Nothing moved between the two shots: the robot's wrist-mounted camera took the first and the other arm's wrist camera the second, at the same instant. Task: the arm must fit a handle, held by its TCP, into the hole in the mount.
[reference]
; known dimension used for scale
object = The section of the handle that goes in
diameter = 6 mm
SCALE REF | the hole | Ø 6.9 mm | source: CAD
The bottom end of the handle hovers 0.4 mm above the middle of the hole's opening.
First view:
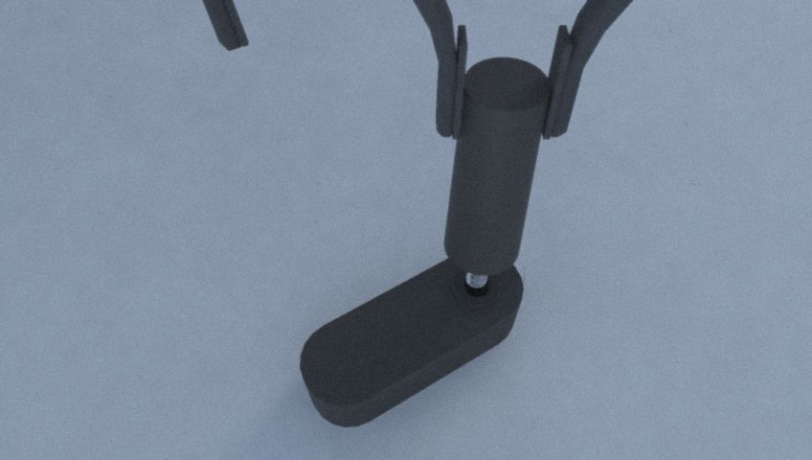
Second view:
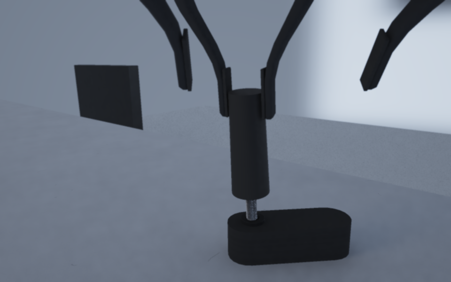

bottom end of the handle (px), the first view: (476, 279)
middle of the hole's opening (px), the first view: (477, 285)
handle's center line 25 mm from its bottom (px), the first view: (484, 224)
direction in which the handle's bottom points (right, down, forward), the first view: [0.00, 0.63, 0.78]
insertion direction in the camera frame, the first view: [0.00, 0.55, 0.84]
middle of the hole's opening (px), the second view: (252, 217)
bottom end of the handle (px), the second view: (251, 217)
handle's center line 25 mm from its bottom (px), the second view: (250, 176)
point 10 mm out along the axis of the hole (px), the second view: (252, 200)
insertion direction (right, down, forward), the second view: [0.02, 0.97, 0.25]
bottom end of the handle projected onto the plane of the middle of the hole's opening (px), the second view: (251, 218)
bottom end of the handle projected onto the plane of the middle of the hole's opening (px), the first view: (476, 280)

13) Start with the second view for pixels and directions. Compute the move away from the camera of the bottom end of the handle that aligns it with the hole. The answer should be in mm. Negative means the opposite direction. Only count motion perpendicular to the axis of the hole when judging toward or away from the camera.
1.6

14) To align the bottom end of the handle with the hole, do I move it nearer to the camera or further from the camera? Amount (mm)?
further, 1.6 mm

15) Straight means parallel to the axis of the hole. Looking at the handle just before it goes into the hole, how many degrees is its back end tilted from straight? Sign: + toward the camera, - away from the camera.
+5°

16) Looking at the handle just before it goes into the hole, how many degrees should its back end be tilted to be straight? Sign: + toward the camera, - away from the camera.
-5°
